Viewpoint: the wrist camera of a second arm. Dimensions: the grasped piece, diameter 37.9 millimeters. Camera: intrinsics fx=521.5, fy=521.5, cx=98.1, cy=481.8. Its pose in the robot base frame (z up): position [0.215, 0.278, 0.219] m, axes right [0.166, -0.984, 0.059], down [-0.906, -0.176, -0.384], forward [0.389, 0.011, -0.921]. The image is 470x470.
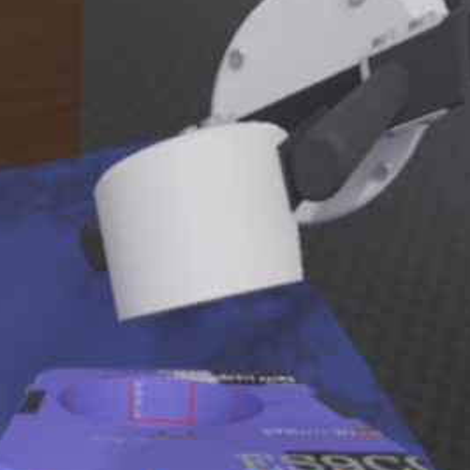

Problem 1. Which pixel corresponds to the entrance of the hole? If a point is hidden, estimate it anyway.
(158, 398)
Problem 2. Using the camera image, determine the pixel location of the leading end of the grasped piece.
(206, 301)
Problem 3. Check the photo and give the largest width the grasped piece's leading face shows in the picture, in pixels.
187 px
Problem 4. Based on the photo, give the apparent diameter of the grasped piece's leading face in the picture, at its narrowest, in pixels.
4 px
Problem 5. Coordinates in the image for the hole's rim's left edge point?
(59, 393)
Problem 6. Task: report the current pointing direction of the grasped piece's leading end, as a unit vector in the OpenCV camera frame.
[0.21, 0.94, 0.27]
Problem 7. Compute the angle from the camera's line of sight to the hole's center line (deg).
76°
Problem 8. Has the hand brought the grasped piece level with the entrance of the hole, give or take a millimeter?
No
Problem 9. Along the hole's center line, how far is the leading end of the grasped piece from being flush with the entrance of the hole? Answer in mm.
17.2 mm
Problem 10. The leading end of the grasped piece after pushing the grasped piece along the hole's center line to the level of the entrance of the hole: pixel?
(199, 382)
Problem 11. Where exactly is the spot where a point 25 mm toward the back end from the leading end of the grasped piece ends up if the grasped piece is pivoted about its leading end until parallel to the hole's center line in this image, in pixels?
(218, 164)
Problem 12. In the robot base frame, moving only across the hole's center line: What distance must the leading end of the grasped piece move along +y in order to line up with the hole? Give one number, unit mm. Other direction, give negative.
9.4
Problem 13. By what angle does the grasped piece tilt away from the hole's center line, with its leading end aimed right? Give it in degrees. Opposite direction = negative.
14
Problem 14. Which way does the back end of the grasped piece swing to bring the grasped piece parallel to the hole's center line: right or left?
Right
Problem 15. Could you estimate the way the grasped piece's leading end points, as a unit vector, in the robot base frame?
[-0.72, -0.37, -0.59]
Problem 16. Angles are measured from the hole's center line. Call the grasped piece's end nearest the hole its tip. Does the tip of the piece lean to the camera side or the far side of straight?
It leans to the camera side, by 6°.
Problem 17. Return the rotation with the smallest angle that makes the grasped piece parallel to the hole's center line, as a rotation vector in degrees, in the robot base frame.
[10, -6, -8]
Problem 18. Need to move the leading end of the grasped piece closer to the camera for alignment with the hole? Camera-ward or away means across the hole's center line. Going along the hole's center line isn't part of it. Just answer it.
Yes
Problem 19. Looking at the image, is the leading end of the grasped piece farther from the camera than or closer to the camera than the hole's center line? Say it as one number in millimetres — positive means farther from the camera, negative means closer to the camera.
16.0
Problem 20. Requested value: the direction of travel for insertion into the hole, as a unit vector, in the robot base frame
[-0.68, -0.15, -0.72]
